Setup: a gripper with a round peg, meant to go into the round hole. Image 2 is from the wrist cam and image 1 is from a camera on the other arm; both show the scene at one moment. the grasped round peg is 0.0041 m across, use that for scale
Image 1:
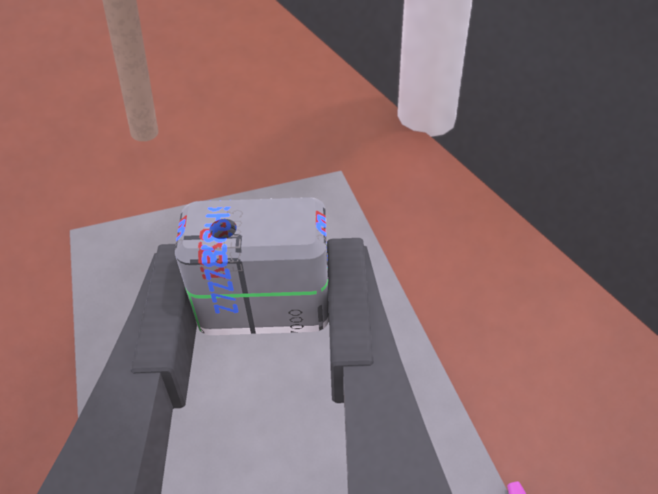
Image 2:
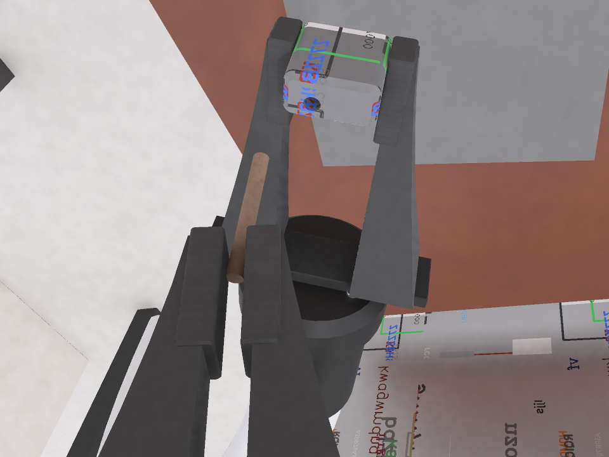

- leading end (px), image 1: (144, 132)
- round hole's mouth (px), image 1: (223, 228)
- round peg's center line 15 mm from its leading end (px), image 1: (128, 47)
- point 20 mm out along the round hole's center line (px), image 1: (204, 143)
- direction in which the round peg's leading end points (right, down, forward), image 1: [-0.07, 0.64, 0.77]
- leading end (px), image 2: (261, 157)
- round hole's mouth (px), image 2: (311, 104)
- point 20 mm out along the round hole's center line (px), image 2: (296, 153)
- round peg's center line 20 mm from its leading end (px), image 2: (247, 218)
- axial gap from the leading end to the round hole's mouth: 0.0231 m
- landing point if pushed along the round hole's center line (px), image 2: (282, 100)
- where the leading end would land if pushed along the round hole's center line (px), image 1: (174, 232)

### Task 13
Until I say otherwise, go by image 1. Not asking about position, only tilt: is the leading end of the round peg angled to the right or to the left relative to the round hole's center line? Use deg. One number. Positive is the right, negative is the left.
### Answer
-4.8

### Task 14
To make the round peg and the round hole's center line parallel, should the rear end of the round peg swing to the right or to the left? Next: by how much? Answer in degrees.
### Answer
left, 4.8°

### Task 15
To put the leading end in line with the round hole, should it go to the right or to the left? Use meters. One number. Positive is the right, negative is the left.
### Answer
0.0084

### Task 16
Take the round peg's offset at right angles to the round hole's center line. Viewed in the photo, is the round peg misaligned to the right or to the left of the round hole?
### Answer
Left

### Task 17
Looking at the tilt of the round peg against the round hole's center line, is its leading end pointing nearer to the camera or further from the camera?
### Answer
further

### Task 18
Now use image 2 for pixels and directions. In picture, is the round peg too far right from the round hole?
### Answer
No

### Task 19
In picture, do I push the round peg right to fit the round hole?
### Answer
Yes

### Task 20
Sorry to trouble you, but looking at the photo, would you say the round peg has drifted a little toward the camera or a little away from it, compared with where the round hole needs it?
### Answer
away

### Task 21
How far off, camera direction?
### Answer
2.4 mm too far from the camera.
